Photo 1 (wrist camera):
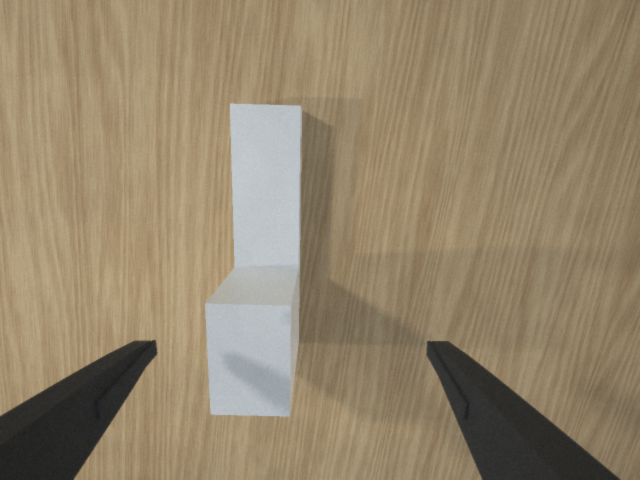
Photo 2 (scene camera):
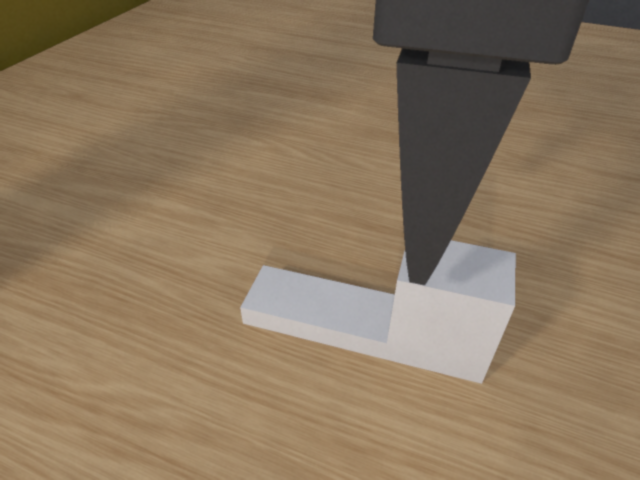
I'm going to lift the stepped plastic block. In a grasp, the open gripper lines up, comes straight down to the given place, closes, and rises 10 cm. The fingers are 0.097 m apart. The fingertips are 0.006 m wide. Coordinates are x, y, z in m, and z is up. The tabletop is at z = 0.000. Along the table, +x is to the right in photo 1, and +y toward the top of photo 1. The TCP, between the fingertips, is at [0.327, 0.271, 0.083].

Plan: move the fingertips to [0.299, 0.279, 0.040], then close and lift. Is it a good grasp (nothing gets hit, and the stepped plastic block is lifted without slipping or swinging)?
Yes

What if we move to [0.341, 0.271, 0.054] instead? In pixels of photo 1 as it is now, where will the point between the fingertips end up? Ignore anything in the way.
[329, 312]

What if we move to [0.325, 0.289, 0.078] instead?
[285, 294]

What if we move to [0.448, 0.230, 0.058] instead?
[561, 398]

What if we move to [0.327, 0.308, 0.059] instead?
[294, 232]

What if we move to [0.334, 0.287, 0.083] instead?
[310, 305]

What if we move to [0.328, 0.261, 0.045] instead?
[299, 324]

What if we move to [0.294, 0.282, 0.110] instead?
[163, 361]
